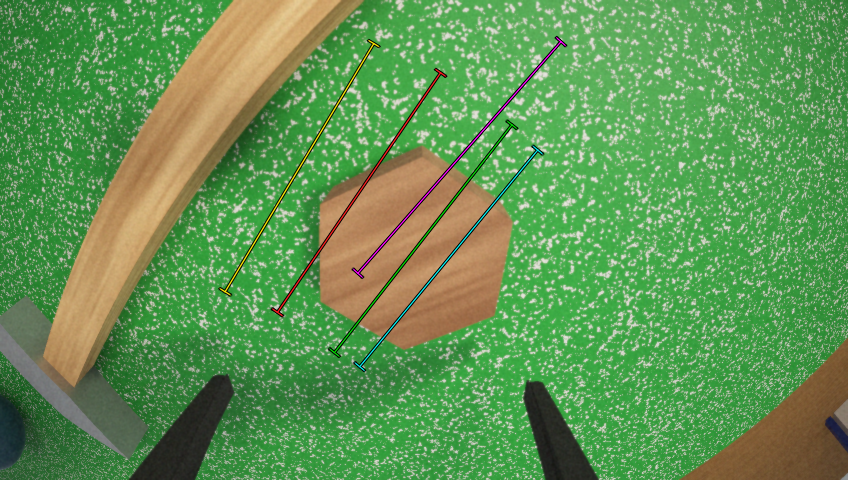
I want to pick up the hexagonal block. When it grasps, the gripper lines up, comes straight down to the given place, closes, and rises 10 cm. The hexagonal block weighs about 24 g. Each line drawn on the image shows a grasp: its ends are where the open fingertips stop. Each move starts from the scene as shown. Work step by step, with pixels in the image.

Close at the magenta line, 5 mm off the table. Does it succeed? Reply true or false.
Open fingertips: [357, 273] and [561, 41]
Way in: a finger hits the hexagonal block at [340, 285].
Answer: false

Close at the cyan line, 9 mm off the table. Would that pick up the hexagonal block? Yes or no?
Open fingertips: [359, 366] and [537, 150]
Way in: clear.
The fingers overlap it by 9 mm from their tips.
Width at the pads: 50 mm
Once gripped, the pads press on it head-on.
Weight: about 24 g
Center of mass: [412, 250], 11 mm horizontally from the middle of where it's gripped
The pads can hold that.
Answer: Yes

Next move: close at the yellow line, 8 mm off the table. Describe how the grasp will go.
Open fingertips: [225, 291] and [373, 43]
Way in: clear.
Between the pads: nothing. They close 9 mm to the side of it.
Answer: The fingers miss it, and close on air.
